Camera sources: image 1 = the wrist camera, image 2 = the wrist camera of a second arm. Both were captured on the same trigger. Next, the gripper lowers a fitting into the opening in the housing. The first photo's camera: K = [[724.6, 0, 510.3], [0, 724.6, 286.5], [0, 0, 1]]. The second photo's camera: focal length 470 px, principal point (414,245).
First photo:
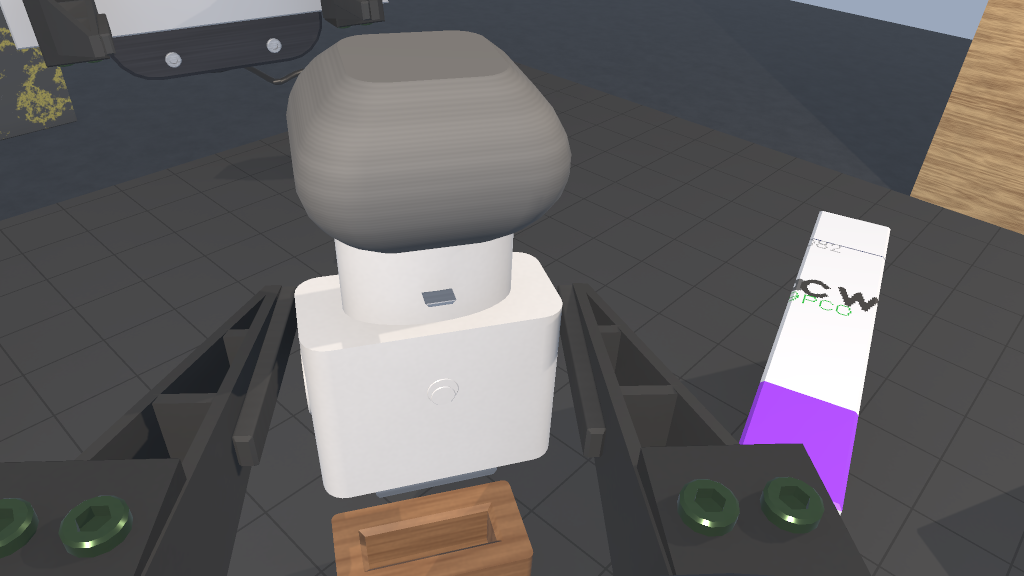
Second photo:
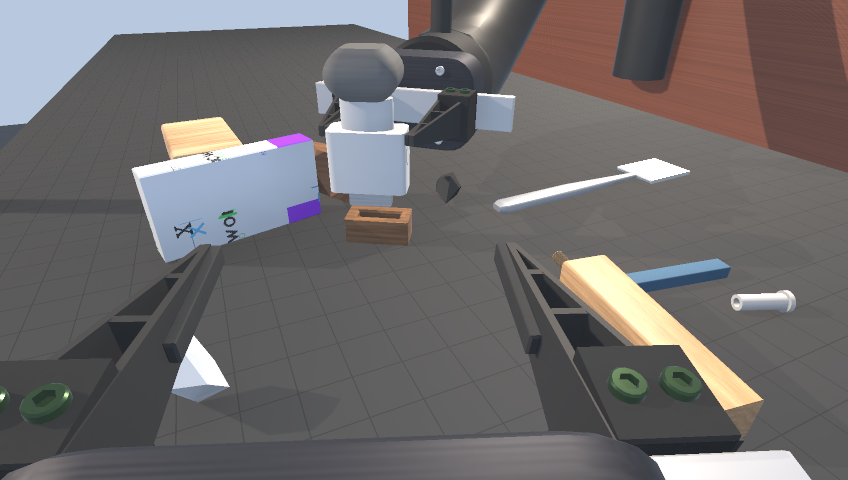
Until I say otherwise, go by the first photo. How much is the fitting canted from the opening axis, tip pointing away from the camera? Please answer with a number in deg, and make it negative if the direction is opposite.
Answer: 0

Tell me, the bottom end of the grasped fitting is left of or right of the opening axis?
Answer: right

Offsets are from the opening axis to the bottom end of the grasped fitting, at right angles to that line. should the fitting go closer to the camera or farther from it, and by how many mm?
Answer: closer to the camera, 6.6 mm

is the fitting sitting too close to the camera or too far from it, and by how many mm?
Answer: too far from the camera, 6.6 mm

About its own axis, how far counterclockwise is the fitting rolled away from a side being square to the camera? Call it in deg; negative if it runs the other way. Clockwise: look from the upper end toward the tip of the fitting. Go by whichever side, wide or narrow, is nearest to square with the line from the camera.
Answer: 10

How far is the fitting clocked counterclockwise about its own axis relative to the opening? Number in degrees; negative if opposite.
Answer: 1

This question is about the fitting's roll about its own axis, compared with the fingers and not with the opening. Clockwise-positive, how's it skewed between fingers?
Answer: -13°

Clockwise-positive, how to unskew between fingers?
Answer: +13°

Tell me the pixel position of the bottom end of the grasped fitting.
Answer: (434,474)

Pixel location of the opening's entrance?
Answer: (430,535)

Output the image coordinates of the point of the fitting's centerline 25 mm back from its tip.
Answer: (431,371)

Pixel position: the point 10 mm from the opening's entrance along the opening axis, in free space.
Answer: (429,499)

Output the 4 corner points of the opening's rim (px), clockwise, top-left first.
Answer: (364,533), (487,507), (497,537), (369,565)

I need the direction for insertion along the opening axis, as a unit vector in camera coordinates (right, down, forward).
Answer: [-0.04, 0.81, 0.58]

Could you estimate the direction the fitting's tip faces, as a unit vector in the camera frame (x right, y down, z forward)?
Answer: [-0.04, 0.81, 0.58]

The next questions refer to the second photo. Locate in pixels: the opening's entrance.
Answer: (378,213)

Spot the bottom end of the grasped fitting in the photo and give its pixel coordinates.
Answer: (371,204)

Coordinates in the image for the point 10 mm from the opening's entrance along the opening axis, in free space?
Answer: (378,197)

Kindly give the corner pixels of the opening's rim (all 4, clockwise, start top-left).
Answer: (359,210), (400,212), (398,218), (356,215)

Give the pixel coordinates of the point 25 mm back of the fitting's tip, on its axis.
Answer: (369,158)

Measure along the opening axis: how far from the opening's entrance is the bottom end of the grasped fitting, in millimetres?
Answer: 8.8 mm

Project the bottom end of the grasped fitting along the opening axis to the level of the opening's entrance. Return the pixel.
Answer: (372,219)

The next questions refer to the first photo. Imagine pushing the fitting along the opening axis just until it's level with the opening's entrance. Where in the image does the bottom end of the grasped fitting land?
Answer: (435,505)

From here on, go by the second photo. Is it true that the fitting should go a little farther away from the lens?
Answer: Yes
